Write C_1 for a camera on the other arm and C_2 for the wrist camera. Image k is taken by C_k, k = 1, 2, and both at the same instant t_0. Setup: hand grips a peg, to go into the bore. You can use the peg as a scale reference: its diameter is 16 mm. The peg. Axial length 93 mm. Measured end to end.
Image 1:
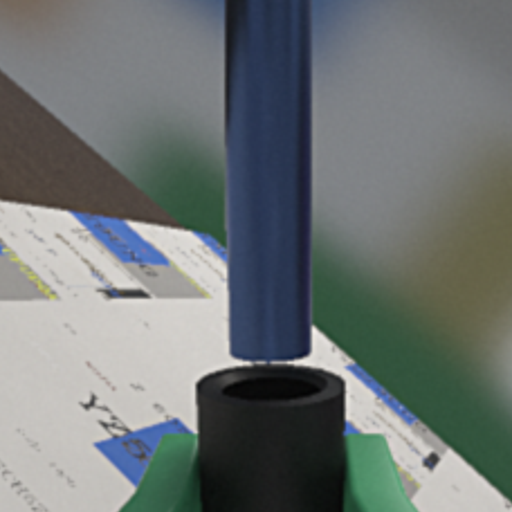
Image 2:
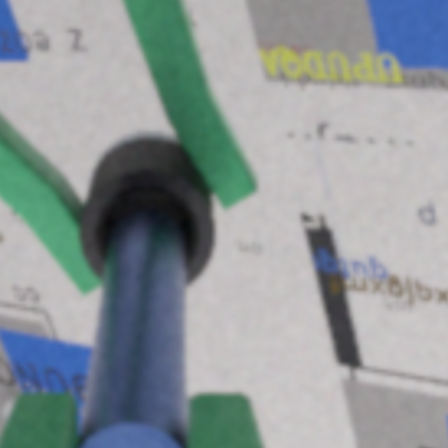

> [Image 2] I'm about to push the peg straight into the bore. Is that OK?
Yes. It's lined up and straight, so guide it straight in.
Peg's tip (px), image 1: (270, 352)
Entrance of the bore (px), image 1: (270, 383)
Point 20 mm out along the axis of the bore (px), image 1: (269, 282)
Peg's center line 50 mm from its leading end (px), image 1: (268, 89)
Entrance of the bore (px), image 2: (147, 236)
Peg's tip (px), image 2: (146, 246)
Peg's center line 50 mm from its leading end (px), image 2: (139, 345)
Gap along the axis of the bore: 6 mm
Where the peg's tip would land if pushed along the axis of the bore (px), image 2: (147, 236)
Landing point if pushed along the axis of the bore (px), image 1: (270, 383)
